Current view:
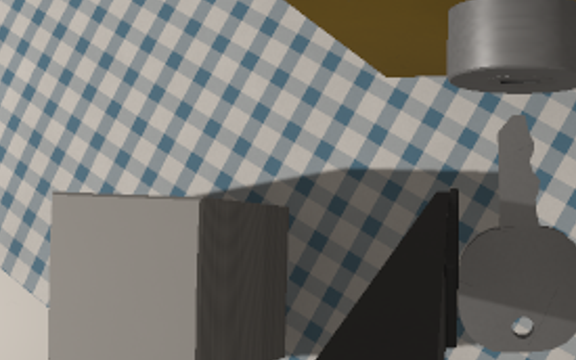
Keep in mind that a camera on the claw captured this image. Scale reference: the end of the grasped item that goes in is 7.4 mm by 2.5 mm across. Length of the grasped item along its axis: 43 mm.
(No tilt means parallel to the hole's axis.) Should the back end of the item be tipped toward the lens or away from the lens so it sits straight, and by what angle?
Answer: Toward the lens, 7°
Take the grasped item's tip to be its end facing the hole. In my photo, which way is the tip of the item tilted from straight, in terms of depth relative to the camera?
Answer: Toward the camera
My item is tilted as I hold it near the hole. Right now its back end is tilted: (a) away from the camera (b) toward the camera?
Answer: a
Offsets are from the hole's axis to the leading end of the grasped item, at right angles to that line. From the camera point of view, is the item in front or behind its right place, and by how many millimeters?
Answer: In front, 13.2 mm
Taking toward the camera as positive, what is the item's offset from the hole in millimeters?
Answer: 13.2 mm
